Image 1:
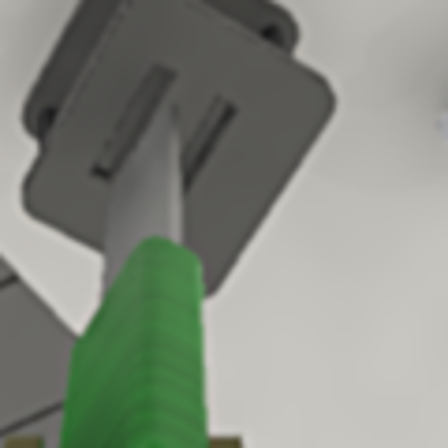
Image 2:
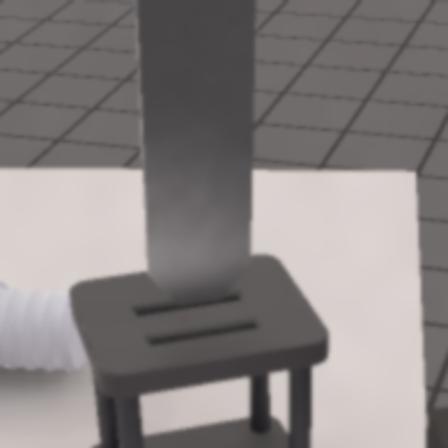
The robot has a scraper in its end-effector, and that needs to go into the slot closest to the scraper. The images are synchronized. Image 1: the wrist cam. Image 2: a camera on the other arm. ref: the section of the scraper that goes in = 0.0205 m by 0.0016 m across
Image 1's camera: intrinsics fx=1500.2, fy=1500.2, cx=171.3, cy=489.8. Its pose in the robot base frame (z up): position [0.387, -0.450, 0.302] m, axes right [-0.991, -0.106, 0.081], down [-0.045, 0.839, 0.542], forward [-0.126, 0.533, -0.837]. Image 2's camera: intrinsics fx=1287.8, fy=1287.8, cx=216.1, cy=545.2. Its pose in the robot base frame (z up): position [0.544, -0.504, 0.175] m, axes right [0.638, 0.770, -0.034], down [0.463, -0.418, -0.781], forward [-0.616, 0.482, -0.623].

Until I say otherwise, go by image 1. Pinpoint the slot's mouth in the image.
(132, 124)
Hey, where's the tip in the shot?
(144, 141)
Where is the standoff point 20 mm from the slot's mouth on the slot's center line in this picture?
(139, 166)
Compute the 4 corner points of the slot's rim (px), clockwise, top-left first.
(156, 64), (173, 74), (109, 182), (92, 173)
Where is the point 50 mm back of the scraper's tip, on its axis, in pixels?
(138, 249)
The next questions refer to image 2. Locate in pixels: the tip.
(200, 301)
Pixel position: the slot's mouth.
(203, 331)
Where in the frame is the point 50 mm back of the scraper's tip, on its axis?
(196, 52)
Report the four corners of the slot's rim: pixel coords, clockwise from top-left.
(147, 336), (254, 319), (259, 326), (151, 344)
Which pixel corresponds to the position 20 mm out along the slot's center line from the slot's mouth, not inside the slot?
(199, 238)
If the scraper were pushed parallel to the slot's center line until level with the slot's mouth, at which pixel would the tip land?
(201, 326)
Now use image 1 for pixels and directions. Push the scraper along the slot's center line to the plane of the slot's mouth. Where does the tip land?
(142, 130)
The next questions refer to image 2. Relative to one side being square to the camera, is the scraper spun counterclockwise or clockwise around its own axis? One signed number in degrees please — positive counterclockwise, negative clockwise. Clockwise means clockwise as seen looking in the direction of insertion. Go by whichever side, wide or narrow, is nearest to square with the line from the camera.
14
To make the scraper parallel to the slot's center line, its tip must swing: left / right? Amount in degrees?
right, 2°
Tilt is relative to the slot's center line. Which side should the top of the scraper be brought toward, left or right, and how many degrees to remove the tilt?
Left, 2°
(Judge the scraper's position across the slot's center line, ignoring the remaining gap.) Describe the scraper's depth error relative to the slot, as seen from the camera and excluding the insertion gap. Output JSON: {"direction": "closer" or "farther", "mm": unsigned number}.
{"direction": "farther", "mm": 2}
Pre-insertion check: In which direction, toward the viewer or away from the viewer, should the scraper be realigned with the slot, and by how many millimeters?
Toward the viewer, 2 mm
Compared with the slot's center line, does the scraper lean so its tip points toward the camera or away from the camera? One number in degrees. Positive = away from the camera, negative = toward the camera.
5
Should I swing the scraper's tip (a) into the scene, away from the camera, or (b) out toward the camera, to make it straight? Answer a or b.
b
